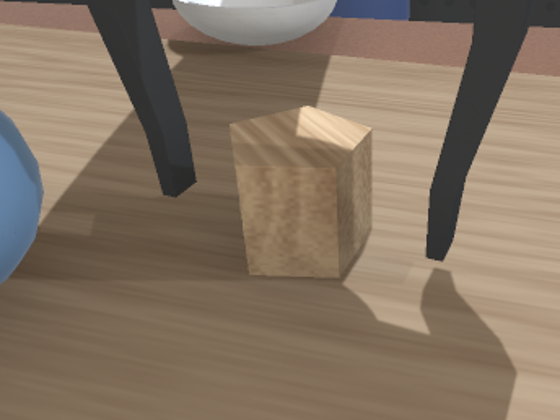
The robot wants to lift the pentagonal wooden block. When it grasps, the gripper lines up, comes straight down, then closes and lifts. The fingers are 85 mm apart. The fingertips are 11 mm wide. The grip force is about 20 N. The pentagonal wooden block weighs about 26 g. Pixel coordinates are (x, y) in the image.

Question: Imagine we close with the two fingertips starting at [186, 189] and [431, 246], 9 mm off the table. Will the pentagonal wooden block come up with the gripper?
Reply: Yes
